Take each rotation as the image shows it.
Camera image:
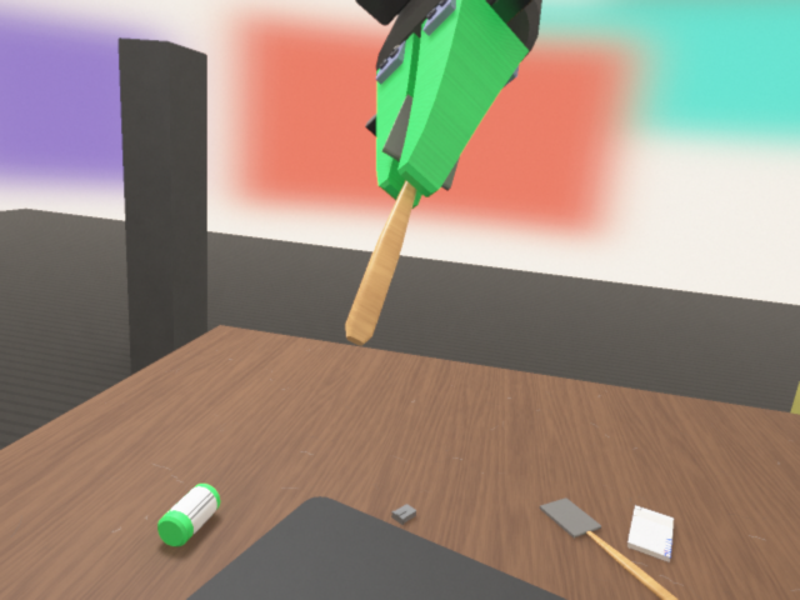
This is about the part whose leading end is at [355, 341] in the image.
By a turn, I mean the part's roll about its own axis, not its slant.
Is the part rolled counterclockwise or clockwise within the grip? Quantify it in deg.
Counterclockwise, 13.5 degrees

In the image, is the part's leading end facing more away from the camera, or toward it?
Toward
